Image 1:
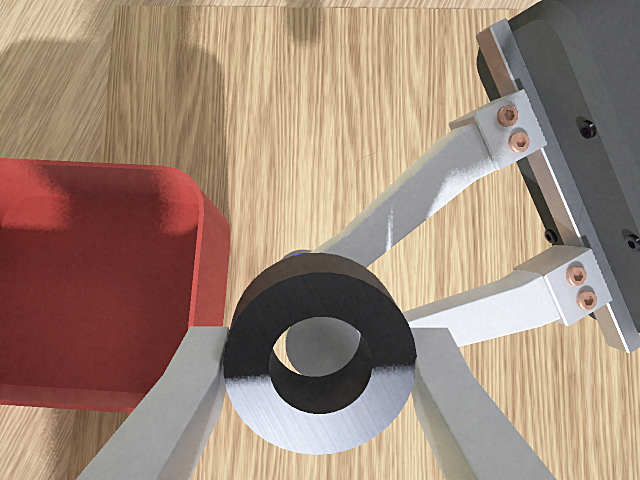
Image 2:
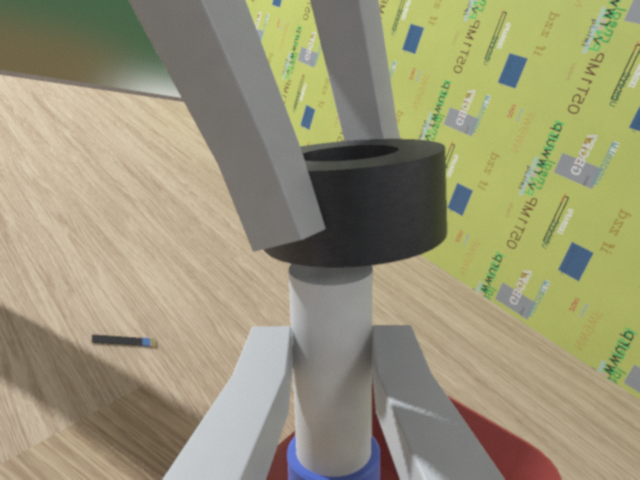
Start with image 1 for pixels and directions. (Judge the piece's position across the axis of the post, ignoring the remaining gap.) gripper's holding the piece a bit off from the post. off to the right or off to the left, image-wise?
to the left

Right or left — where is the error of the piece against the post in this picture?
Left

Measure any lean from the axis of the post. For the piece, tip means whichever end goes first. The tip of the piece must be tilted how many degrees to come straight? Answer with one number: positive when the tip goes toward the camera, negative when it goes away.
-4°

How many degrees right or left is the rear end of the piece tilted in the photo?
2° left.

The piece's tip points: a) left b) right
b

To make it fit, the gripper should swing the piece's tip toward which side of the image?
Left

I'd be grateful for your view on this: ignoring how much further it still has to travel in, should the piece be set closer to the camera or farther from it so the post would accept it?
farther

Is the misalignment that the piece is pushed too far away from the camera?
No
